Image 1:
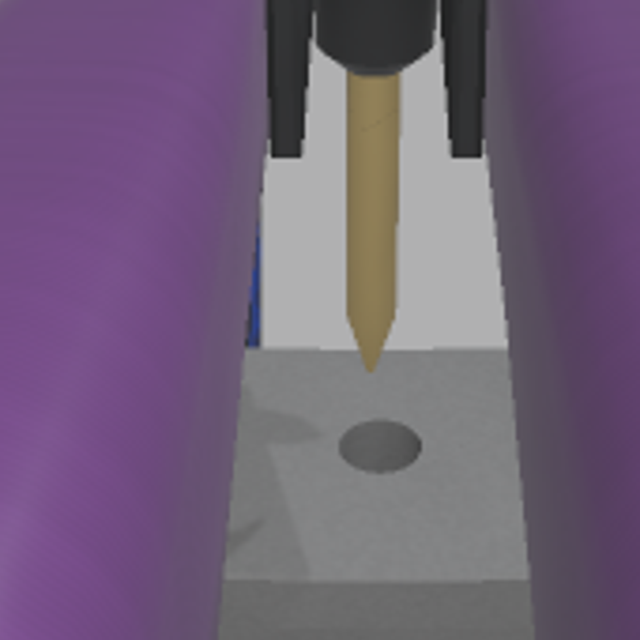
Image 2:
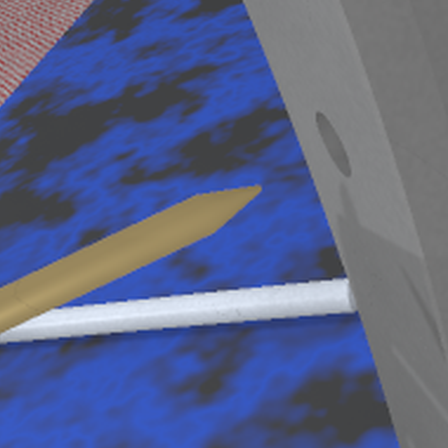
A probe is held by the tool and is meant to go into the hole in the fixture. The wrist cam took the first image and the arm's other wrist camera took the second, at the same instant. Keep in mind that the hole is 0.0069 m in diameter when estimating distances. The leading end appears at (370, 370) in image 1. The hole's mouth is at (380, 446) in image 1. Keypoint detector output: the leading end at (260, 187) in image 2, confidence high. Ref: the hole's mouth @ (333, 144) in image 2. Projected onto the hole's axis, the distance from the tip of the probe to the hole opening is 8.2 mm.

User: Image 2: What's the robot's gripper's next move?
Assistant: It's lined up and straight, so guide it straight in.
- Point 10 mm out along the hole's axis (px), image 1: (380, 354)
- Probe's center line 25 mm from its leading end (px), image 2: (24, 299)
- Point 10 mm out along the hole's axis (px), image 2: (241, 188)
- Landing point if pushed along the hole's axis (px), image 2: (335, 151)
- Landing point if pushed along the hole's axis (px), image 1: (370, 445)
